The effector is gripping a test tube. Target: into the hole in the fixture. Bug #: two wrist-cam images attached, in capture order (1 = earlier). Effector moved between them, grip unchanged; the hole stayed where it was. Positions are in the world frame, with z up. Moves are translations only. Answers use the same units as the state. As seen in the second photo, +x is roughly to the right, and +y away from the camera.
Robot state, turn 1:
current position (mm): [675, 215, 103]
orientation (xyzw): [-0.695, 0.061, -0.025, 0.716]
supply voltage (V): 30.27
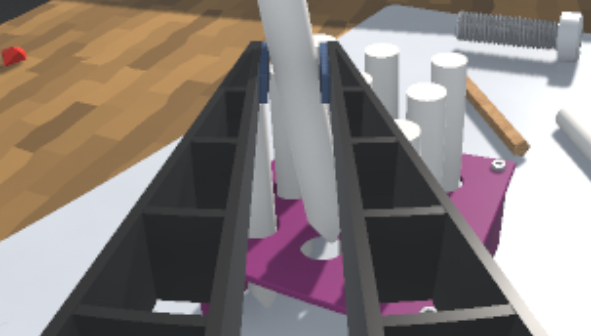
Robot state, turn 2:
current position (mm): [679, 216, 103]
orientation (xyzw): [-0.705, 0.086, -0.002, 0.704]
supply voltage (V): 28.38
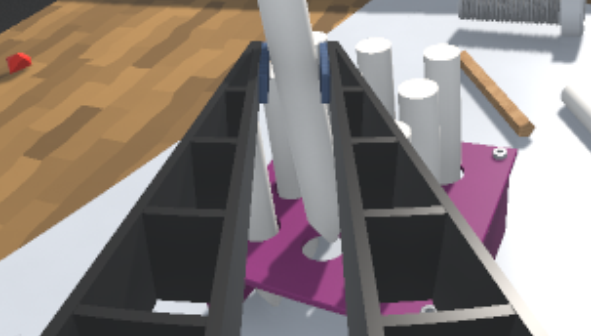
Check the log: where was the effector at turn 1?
[675, 215, 103]
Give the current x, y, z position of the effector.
[679, 216, 103]
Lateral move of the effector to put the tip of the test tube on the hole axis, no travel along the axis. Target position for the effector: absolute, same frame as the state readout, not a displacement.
[677, 219, 103]
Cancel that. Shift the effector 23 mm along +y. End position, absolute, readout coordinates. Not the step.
[679, 239, 103]
